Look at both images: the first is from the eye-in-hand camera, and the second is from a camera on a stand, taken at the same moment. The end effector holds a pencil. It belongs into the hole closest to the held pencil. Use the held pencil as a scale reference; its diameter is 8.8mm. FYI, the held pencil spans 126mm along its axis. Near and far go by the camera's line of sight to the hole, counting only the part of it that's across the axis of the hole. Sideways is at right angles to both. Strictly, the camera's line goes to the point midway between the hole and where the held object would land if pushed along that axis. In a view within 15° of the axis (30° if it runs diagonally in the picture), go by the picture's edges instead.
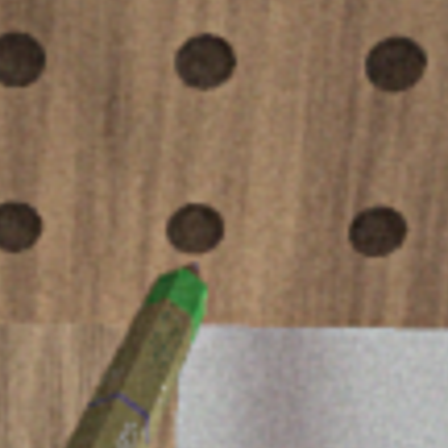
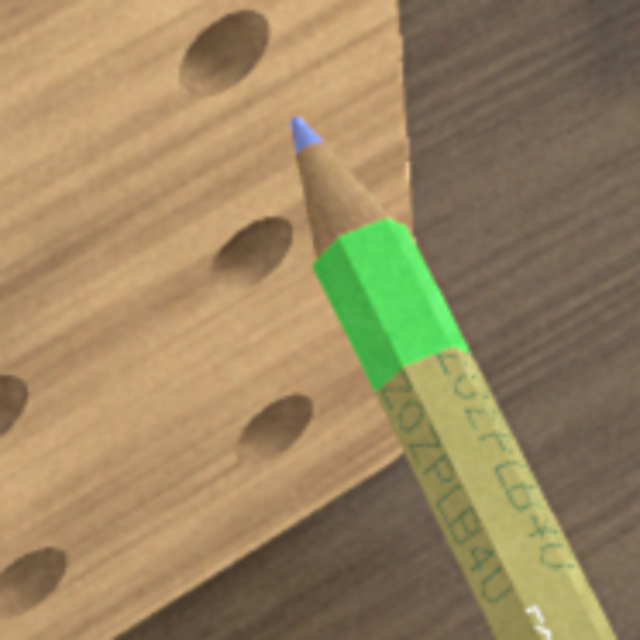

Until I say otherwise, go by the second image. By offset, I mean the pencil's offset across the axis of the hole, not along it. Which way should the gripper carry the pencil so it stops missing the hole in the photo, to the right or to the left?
It should carry it to the left.
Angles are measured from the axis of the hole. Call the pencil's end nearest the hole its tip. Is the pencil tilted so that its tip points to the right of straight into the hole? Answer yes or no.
yes
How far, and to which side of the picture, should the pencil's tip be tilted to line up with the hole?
15° to the left
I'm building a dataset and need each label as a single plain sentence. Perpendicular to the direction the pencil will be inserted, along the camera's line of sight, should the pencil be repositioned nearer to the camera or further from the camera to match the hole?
It should be repositioned nearer to the camera.
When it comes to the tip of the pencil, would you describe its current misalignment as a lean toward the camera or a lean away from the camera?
Toward
